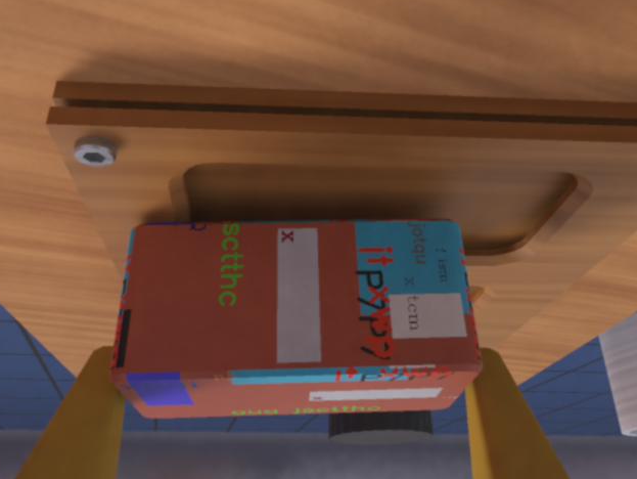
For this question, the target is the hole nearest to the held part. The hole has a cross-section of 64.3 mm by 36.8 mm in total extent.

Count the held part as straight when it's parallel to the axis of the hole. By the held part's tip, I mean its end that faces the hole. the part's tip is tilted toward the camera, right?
no
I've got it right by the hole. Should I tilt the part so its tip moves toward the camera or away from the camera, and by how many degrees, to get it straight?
Tip toward the camera, 2°
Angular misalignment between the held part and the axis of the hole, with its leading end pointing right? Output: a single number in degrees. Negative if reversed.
-1
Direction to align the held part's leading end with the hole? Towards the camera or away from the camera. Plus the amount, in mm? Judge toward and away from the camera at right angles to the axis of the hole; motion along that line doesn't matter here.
Towards, 11 mm
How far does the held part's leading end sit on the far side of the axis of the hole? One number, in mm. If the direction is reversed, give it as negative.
11
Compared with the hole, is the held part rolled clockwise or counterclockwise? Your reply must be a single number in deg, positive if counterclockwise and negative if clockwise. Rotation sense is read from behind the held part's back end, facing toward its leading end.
3
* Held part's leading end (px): [296, 253]
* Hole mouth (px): [373, 222]
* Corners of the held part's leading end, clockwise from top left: [133, 223], [456, 218], [429, 277], [160, 283]
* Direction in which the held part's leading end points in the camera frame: [-0.04, -0.82, 0.57]
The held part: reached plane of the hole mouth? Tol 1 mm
Yes
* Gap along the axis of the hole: 1 mm
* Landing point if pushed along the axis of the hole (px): [296, 248]
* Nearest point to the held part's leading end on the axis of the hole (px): [373, 228]
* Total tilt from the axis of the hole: 2 degrees
